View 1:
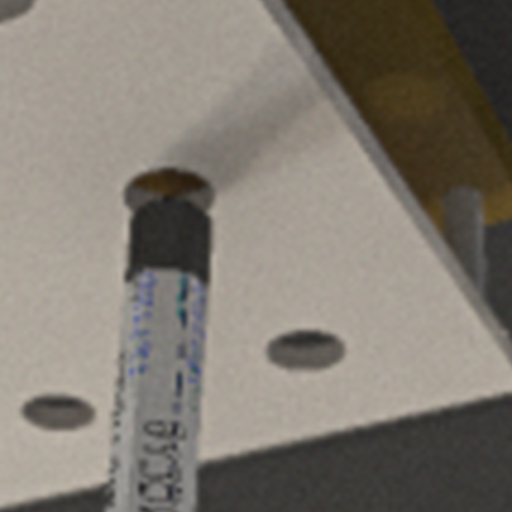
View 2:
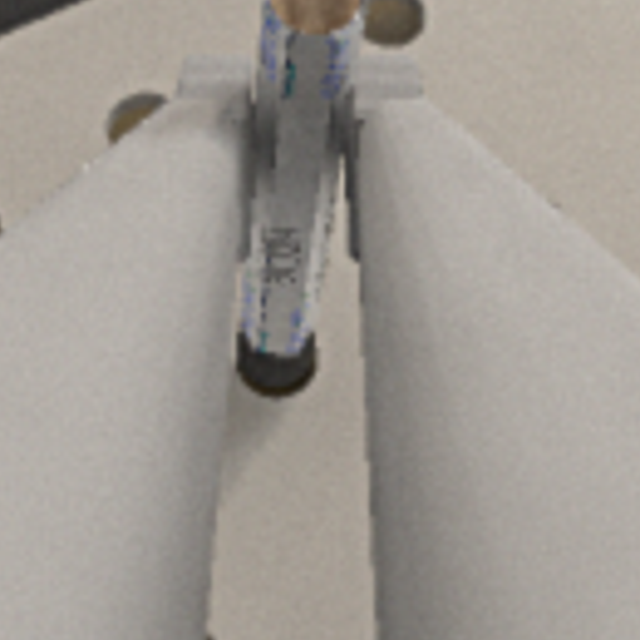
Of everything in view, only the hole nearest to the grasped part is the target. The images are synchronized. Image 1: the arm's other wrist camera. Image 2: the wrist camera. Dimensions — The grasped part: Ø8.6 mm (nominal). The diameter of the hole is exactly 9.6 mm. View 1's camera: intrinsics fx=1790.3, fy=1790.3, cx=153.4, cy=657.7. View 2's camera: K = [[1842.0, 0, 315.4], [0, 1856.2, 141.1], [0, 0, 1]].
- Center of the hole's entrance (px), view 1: [169, 196]
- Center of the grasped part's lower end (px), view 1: [172, 215]
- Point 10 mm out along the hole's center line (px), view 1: [167, 279]
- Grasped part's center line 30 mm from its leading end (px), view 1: [151, 484]
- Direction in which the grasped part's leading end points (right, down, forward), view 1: [0.07, -0.95, 0.32]
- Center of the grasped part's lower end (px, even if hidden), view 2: [273, 356]
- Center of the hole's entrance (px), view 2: [277, 359]
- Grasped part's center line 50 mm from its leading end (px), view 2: [301, 118]
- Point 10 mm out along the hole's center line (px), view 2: [277, 323]
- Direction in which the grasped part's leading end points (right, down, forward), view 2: [-0.07, 0.52, 0.85]
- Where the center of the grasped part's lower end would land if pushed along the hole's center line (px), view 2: [273, 365]
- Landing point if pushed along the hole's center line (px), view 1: [172, 191]

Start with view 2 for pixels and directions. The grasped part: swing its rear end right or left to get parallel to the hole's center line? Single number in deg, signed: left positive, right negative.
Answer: +3

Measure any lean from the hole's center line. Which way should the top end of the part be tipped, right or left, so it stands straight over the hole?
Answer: It should be tipped left.

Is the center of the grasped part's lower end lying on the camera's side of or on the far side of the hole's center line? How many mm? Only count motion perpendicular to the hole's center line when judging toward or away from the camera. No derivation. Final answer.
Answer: Camera's side, 1 mm

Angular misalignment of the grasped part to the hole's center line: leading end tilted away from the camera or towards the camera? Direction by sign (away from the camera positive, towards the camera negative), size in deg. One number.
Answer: -2
